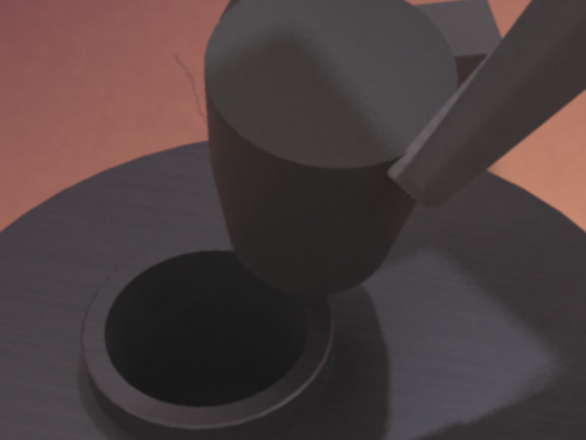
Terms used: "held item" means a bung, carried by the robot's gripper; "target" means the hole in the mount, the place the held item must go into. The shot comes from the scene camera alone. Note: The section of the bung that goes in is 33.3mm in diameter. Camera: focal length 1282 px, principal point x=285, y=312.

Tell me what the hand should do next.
Swing the bung's top 5 deg to the left and 10 deg away from the viewer, pivoting on its lower end. Move the bung 18.1 mm to the left and 11.3 mm toward the viewer. Then guide it straight in.
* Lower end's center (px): x=310, y=226
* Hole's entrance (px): x=207, y=324
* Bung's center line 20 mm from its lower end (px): x=320, y=148
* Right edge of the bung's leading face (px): x=391, y=223
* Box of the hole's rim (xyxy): [104, 250, 309, 406]
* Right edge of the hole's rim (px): x=309, y=315
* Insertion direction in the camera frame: [0.04, 0.66, 0.75]
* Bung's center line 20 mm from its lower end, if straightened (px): x=306, y=132
